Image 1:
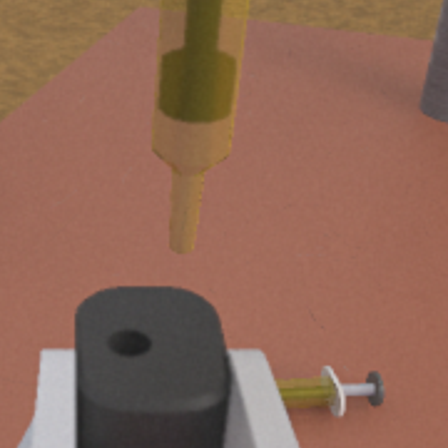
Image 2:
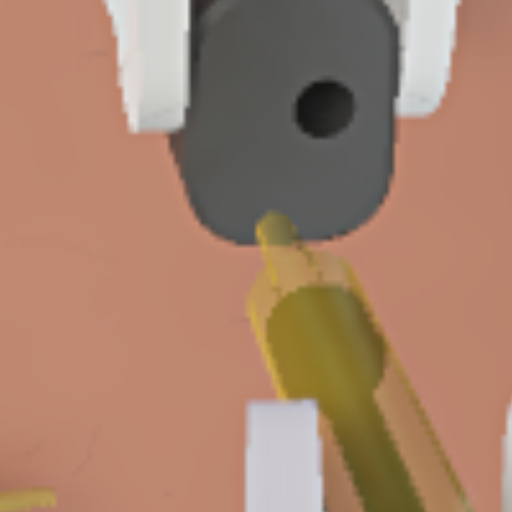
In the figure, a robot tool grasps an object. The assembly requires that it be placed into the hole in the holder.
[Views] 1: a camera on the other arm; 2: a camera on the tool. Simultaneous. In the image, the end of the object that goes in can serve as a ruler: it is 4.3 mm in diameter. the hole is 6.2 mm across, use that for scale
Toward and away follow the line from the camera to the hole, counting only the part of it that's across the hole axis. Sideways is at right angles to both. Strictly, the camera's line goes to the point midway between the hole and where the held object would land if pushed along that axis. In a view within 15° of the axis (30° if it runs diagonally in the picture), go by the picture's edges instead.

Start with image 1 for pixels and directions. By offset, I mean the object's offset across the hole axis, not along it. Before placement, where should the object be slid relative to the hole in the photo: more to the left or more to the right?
It should be slid more to the left.

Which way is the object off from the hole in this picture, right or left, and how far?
Right, 6.3 mm

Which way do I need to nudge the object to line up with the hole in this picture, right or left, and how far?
Left, 6.3 mm

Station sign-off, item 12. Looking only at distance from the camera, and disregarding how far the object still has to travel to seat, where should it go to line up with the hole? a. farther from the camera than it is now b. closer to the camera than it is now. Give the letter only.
b

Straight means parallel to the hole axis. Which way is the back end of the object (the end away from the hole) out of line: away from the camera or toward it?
Toward it
